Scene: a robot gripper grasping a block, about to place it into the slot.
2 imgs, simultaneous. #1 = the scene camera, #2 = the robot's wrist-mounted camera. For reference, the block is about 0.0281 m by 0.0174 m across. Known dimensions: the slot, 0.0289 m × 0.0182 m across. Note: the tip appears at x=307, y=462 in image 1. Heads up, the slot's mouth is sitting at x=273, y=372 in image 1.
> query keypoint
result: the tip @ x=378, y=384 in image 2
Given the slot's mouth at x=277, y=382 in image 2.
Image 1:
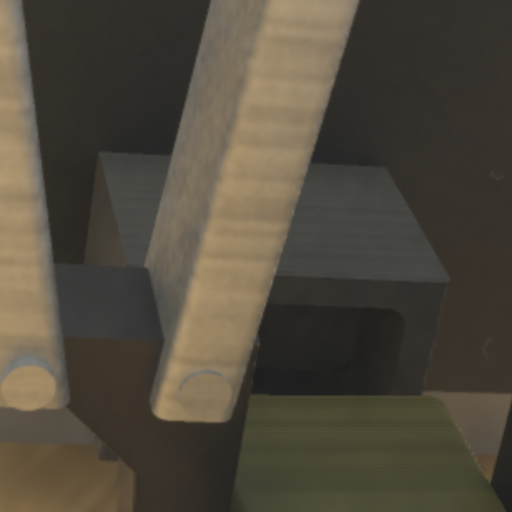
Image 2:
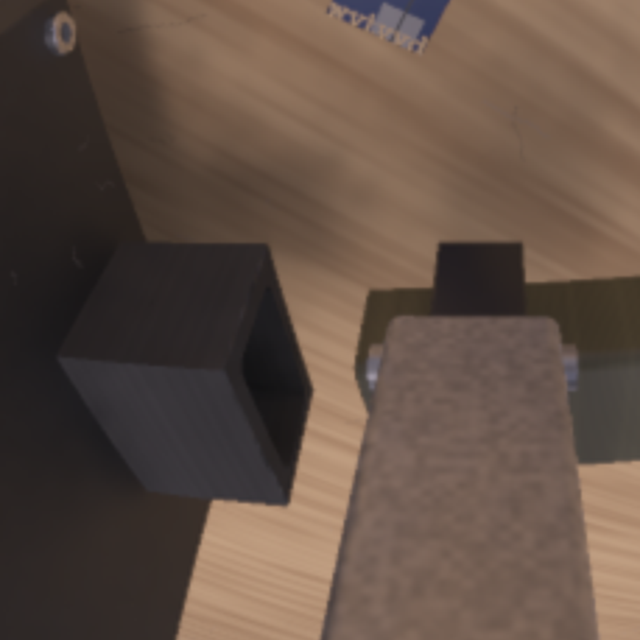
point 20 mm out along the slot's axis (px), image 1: x=312, y=481
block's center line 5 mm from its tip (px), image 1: x=320, y=492
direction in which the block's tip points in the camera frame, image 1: [-0.16, -0.43, 0.89]
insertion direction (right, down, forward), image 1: [-0.12, -0.43, 0.89]
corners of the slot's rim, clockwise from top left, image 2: x=268, y=279, x=306, y=392, x=288, y=475, x=238, y=367
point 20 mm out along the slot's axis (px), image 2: x=398, y=385
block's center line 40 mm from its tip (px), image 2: x=634, y=373
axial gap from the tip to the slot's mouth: 16.9 mm
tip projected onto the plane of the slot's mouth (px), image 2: x=277, y=381
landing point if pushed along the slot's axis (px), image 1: x=274, y=372

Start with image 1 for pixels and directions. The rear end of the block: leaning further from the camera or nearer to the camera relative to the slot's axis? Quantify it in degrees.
further, 1 degree

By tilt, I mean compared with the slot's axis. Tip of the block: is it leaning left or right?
Left.

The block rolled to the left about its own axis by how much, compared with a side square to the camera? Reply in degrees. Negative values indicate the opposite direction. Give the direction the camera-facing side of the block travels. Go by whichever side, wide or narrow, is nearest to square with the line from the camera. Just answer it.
-28
